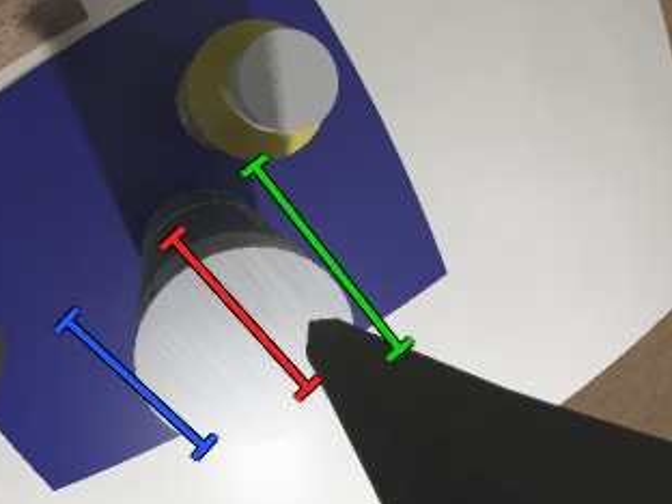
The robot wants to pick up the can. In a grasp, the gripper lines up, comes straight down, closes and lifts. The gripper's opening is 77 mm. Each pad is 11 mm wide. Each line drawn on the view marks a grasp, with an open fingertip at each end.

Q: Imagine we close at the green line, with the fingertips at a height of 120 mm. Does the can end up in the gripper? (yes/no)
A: no
